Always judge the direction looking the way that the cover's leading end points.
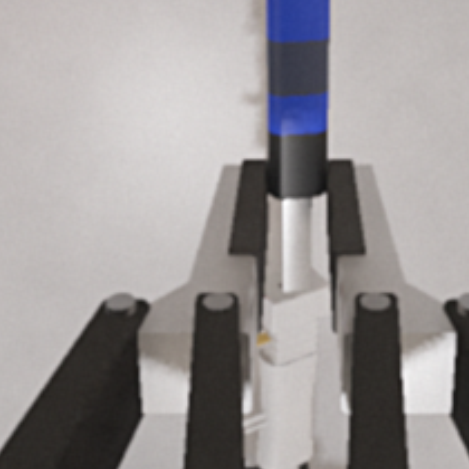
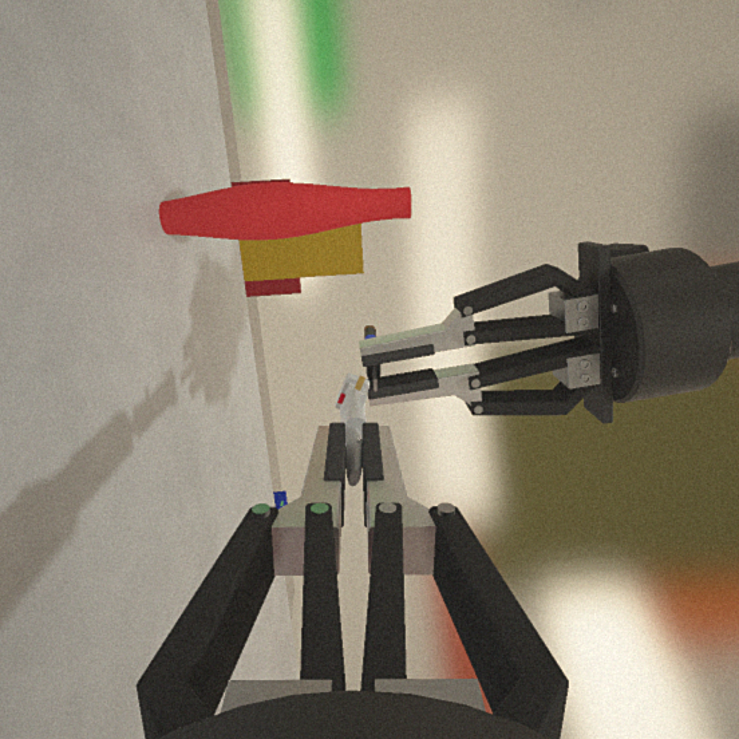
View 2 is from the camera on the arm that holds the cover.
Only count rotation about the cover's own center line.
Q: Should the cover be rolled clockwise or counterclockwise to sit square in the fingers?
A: Counterclockwise

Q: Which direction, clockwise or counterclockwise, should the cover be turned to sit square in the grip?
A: Counterclockwise
